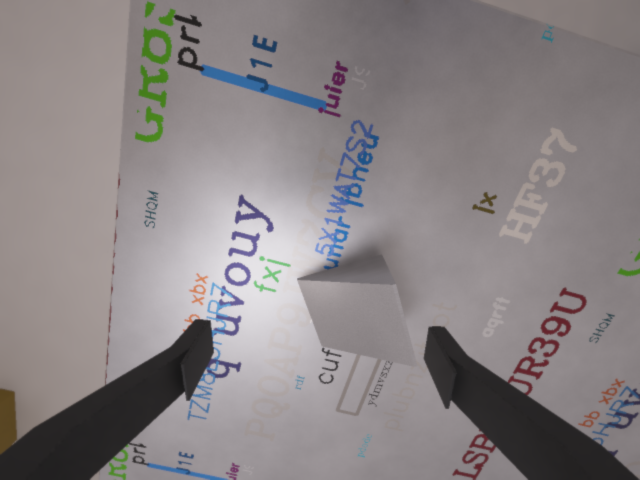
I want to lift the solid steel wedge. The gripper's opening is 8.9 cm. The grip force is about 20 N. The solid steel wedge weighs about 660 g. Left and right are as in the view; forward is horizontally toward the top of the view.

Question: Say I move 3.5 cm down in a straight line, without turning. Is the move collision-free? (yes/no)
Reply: yes
